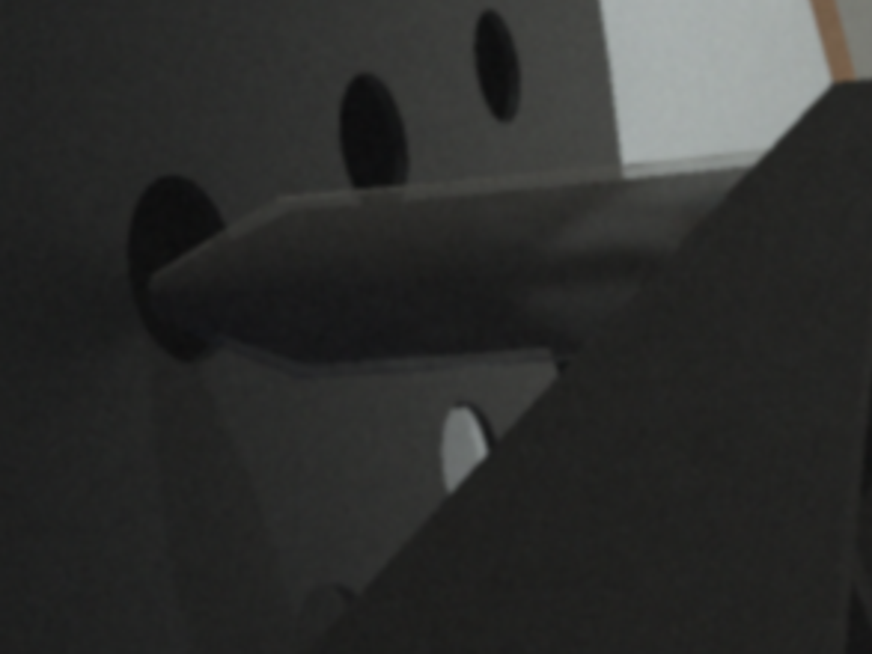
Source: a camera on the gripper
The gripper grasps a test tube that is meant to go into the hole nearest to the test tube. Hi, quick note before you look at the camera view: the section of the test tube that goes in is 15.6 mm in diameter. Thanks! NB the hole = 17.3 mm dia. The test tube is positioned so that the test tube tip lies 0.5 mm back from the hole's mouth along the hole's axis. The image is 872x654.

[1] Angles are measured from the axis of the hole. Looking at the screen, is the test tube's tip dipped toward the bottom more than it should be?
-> No
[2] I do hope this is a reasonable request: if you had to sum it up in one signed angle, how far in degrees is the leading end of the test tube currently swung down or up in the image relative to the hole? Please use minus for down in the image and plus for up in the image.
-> +2°
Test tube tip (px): (158, 296)
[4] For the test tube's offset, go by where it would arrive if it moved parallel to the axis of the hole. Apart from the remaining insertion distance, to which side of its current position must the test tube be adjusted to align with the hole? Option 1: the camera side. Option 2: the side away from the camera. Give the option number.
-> 2
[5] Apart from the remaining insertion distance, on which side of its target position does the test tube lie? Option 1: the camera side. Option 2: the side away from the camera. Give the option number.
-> 1
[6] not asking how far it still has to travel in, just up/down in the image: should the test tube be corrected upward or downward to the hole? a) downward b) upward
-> b
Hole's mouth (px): (184, 269)
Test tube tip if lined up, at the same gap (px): (188, 268)
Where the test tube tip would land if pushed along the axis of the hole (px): (155, 296)
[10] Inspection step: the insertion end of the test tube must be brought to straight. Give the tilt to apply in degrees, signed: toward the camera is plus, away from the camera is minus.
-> -9°
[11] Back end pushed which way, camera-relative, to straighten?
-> Toward the camera.
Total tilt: 9 degrees
